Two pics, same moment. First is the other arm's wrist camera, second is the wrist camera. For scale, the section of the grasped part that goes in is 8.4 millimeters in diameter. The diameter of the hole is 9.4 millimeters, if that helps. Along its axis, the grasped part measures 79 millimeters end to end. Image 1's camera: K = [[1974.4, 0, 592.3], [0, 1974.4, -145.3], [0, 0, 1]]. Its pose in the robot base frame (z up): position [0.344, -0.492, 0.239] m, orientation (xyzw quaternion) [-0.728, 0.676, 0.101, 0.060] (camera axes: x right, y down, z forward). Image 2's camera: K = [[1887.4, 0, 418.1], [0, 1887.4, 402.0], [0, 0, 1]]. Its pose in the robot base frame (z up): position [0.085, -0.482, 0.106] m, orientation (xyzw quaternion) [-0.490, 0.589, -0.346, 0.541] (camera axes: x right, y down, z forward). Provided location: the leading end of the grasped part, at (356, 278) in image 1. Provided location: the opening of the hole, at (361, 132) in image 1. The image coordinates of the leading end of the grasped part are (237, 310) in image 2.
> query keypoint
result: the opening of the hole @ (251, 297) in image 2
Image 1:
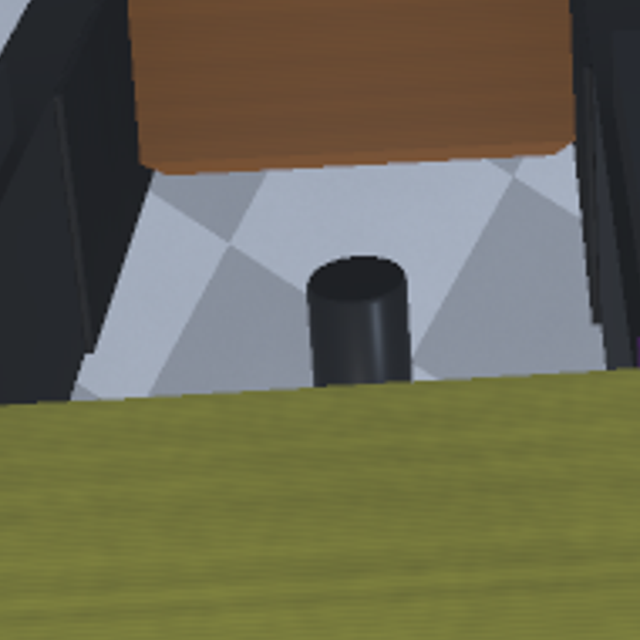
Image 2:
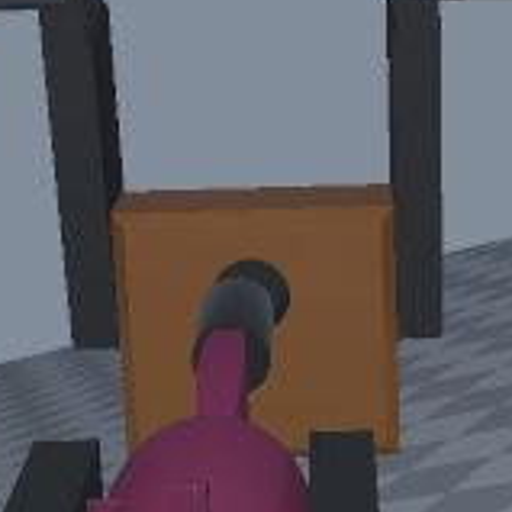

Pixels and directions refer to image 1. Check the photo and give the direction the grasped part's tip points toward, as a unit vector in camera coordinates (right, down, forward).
[-0.03, -0.96, -0.27]

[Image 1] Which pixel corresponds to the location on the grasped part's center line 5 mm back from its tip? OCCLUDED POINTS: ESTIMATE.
(359, 331)

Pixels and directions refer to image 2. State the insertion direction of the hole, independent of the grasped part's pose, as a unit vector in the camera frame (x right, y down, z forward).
[-0.05, -0.30, 0.95]

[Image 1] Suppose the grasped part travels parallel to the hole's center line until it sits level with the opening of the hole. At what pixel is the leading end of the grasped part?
(347, 138)

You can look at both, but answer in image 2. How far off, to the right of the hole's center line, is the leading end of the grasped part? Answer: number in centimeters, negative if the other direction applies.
-0.11

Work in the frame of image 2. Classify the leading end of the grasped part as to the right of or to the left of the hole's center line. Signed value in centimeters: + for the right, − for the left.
-0.11

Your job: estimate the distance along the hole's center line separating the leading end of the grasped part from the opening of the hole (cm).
1.22

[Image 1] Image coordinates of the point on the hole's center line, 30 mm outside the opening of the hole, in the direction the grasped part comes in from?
(381, 466)

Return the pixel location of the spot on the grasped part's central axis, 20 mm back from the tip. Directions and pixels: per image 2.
(229, 377)

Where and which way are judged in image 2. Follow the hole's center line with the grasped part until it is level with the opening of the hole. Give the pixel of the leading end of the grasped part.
(242, 285)

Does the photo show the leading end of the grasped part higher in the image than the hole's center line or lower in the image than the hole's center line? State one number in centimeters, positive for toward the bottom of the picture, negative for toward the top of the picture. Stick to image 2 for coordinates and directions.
-0.15

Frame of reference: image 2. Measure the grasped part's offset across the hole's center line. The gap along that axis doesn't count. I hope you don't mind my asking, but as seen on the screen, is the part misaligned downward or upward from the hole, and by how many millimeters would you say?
Upward, 1.5 mm

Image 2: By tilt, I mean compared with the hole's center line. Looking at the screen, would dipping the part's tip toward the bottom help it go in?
Yes

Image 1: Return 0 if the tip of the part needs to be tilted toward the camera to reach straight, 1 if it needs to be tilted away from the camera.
1

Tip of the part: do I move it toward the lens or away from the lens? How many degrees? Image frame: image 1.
Away from the lens, 6°
